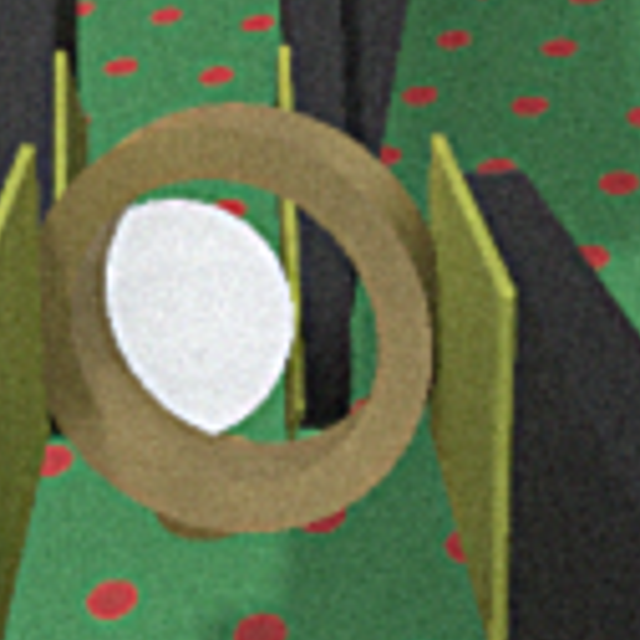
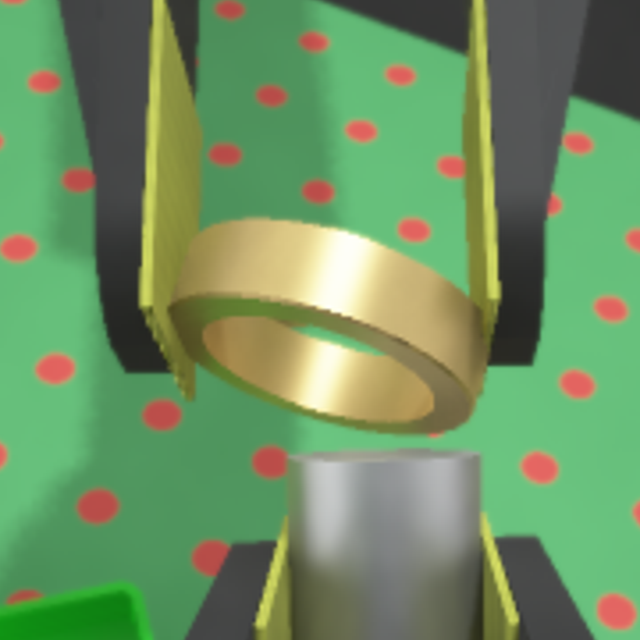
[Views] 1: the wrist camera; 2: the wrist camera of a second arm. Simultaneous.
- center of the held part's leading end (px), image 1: (249, 300)
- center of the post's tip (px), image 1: (173, 319)
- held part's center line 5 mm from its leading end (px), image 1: (228, 326)
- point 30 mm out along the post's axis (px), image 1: (153, 317)
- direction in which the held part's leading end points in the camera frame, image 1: [0.25, -0.24, 0.94]
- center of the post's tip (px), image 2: (383, 454)
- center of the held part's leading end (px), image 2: (318, 373)
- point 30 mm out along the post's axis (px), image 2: (375, 103)
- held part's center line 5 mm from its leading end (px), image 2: (334, 321)
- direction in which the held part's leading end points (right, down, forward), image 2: [-0.27, 0.93, -0.25]
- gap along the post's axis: 7.2 mm
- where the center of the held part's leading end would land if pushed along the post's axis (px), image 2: (320, 456)
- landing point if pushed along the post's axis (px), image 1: (248, 302)

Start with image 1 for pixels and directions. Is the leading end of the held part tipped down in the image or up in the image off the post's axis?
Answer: up

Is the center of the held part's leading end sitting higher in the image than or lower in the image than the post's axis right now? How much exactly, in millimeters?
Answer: 1.2 mm higher

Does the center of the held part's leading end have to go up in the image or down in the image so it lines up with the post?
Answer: down

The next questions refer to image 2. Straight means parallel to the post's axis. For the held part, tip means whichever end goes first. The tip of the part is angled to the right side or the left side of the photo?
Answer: It is angled to the left side.

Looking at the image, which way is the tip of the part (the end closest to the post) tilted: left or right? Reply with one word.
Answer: left
